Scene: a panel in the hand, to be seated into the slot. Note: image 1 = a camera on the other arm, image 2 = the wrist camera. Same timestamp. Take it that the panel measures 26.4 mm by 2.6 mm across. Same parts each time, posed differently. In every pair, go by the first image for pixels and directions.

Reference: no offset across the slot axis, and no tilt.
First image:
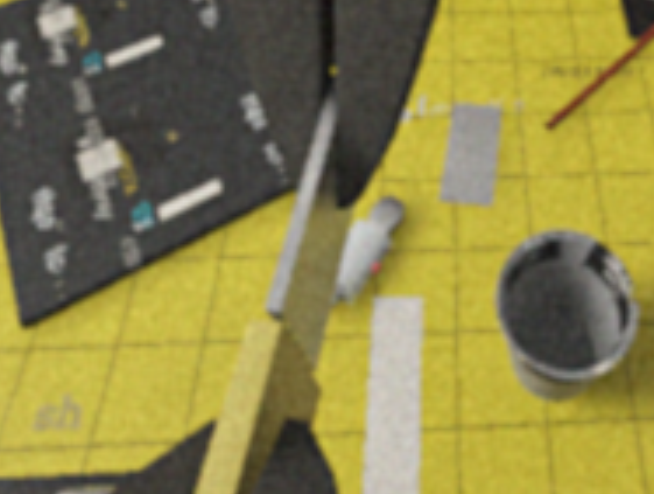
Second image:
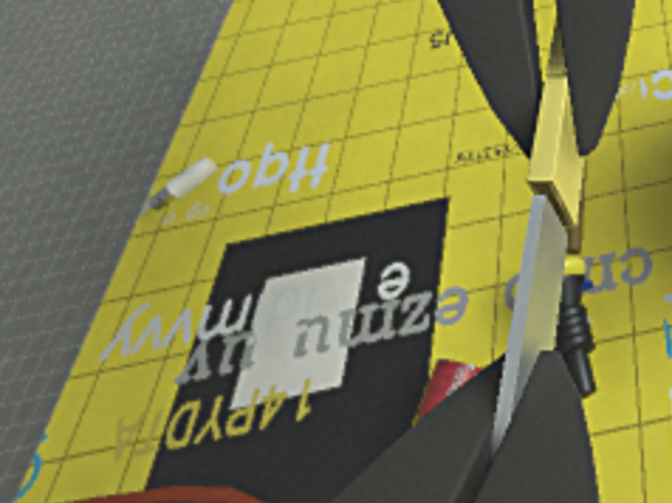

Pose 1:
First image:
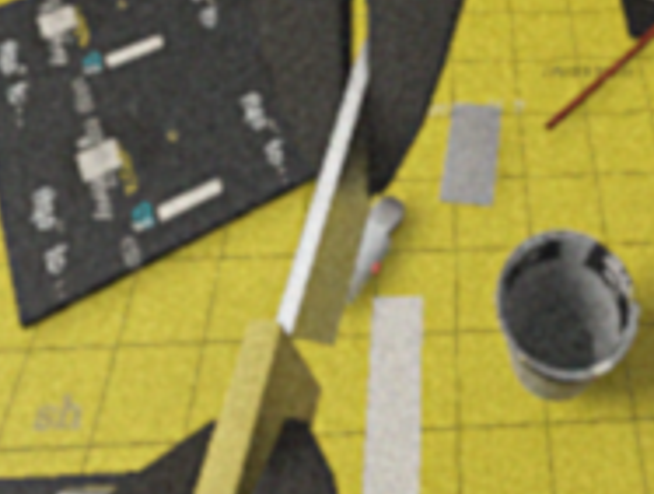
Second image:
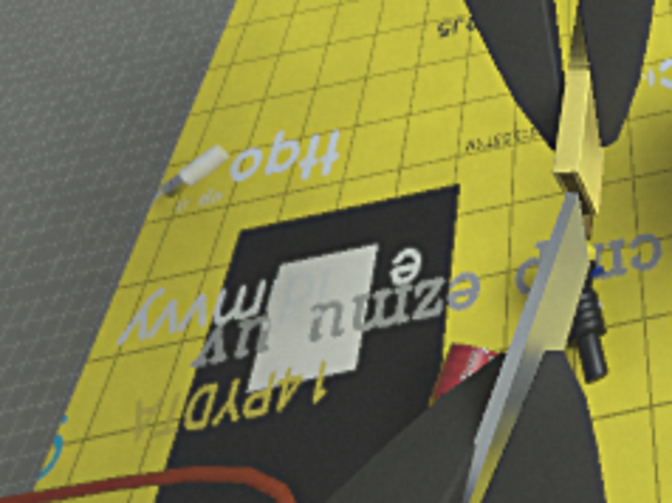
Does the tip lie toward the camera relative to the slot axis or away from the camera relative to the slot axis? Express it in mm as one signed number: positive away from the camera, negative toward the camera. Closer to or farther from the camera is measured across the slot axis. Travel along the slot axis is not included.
7

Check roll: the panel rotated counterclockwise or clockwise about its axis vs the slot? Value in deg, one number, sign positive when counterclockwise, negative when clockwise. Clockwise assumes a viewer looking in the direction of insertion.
0.0

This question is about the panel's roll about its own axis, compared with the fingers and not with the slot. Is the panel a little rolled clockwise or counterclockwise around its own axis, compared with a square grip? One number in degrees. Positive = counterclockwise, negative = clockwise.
-1.3
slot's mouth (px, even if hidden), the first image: (288, 356)
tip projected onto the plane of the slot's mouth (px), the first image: (298, 372)
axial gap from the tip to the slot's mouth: 5 mm

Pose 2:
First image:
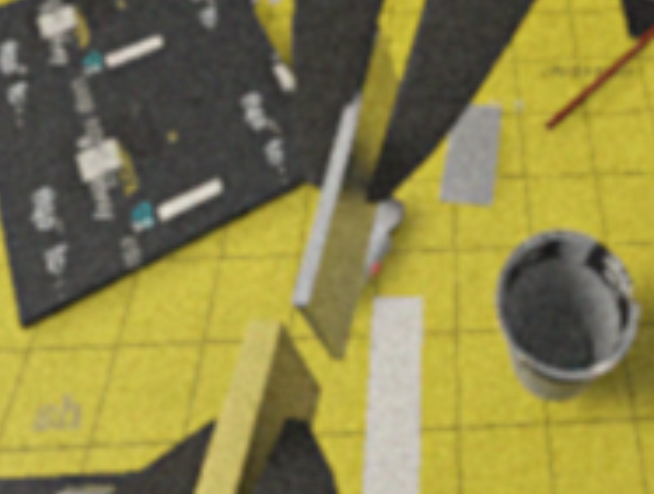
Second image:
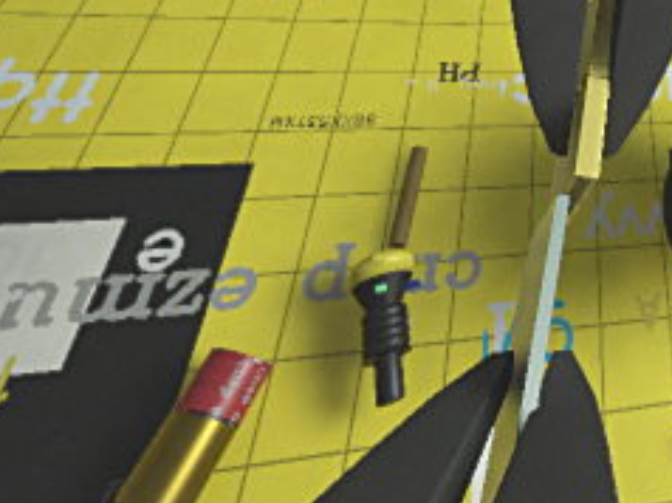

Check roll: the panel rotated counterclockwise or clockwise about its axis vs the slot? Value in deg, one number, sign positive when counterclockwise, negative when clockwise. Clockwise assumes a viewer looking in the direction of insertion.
-1.3

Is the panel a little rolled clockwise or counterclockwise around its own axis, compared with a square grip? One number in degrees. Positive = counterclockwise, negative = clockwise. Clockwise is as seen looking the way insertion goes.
-24.3
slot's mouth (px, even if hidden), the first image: (288, 356)
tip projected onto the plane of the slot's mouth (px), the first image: (313, 360)
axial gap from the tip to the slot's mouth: 4 mm
